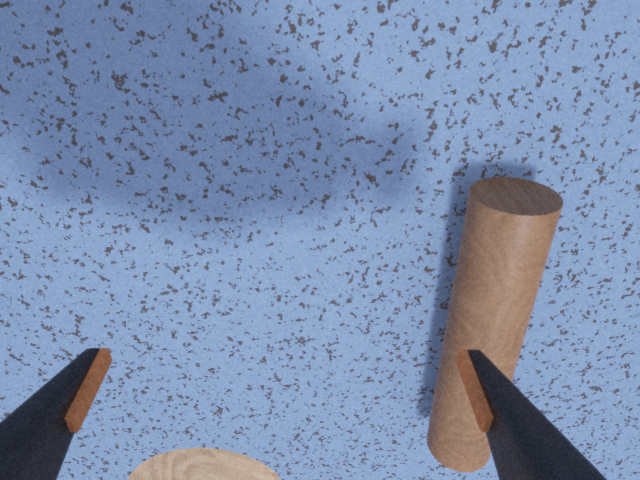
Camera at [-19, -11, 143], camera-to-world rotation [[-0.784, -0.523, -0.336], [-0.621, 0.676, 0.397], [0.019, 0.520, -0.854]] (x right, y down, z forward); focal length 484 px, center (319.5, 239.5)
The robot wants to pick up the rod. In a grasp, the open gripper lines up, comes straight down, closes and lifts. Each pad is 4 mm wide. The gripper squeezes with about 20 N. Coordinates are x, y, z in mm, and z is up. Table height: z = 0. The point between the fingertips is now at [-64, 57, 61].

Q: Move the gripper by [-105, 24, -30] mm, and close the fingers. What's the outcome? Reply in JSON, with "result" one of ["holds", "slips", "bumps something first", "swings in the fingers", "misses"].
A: {"result": "misses"}
